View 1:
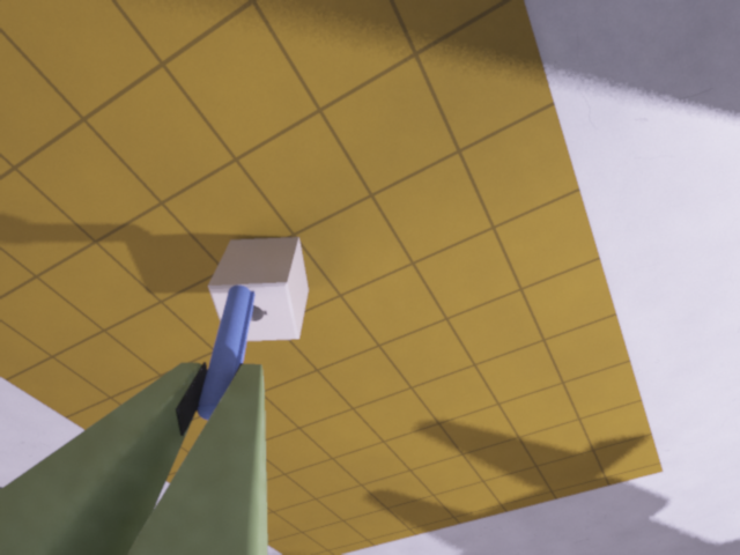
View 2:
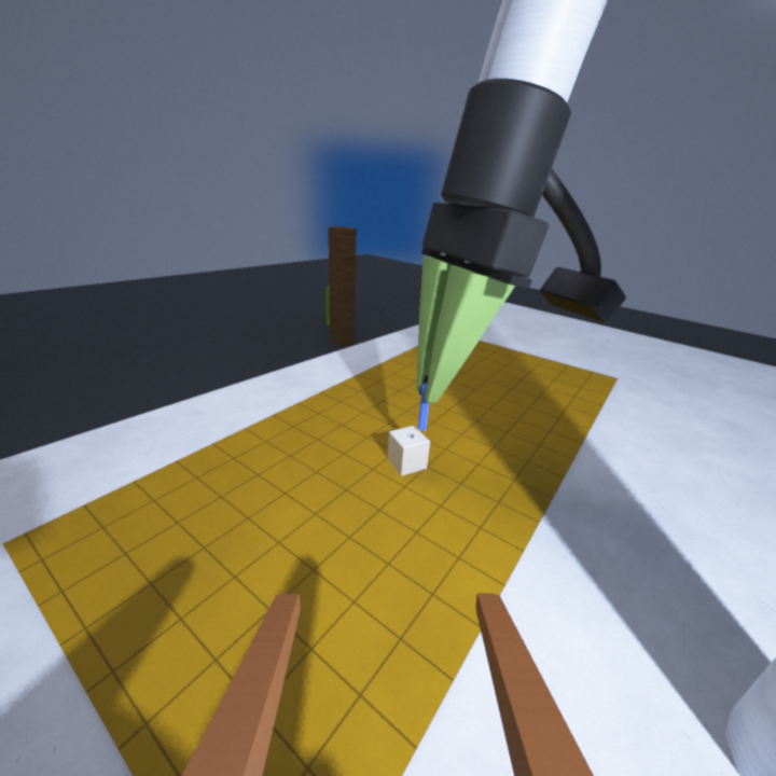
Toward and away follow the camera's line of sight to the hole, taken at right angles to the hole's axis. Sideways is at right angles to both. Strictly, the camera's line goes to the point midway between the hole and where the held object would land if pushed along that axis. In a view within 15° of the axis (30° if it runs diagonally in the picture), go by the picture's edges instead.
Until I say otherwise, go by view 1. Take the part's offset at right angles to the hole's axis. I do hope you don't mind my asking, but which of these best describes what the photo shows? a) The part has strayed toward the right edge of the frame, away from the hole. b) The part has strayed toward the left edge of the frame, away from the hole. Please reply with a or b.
b
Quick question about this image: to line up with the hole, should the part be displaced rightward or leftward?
It should be displaced rightward.
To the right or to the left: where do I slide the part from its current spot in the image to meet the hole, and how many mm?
To the right, 6.2 mm
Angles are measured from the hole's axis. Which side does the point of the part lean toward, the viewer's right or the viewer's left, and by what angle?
The viewer's left, 5°
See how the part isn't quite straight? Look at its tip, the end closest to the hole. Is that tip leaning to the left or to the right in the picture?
Left
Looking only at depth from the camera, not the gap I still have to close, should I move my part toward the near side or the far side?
Toward the far side.
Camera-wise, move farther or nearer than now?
Farther
